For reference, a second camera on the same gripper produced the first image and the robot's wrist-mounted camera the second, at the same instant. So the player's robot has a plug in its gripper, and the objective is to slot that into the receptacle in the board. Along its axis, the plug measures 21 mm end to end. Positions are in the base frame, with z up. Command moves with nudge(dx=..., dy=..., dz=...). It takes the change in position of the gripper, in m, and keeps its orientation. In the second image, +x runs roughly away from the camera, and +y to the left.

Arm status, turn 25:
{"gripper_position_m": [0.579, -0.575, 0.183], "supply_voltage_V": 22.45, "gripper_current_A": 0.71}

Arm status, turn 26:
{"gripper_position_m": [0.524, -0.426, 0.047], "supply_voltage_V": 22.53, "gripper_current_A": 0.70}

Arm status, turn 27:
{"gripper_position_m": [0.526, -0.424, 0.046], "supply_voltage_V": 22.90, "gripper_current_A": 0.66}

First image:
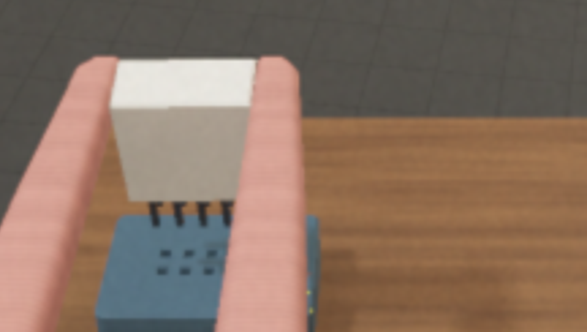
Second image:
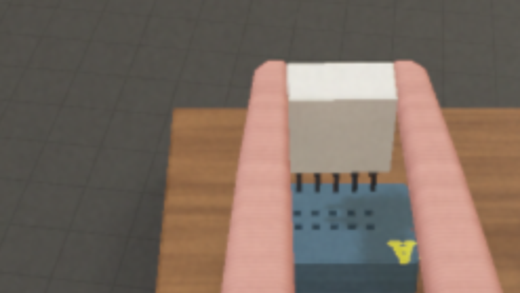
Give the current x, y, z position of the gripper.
[0.526, -0.424, 0.046]
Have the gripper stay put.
nudge(dx=0.000, dy=0.000, dz=0.000)
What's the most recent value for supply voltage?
22.90 V
